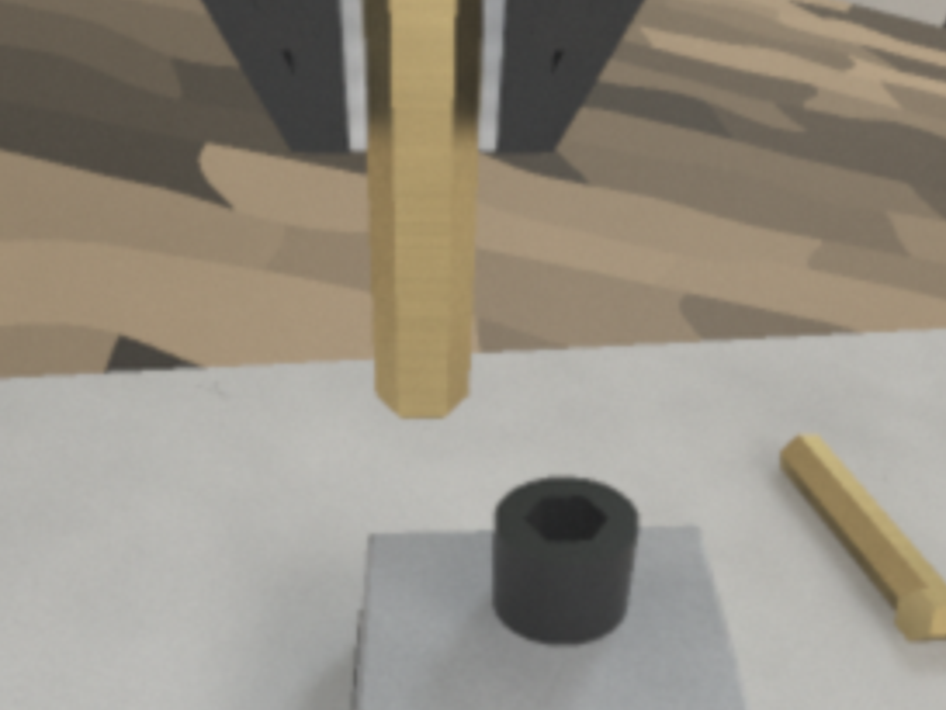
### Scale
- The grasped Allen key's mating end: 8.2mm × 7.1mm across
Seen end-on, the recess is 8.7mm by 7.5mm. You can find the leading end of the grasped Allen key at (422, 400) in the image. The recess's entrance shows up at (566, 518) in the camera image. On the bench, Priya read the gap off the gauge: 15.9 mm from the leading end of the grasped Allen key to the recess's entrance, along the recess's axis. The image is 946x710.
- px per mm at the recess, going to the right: 10.0
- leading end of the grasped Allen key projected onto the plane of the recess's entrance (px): (428, 545)
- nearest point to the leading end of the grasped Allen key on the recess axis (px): (577, 372)
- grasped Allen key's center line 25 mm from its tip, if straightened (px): (408, 72)

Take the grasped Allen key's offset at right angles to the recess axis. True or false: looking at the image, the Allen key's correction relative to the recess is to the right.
True

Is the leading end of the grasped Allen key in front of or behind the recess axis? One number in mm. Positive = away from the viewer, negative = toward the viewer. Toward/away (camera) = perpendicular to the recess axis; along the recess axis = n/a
-4.6

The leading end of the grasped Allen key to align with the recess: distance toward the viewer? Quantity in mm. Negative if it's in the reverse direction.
-4.6
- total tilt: 2.3°
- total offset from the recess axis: 14.4 mm
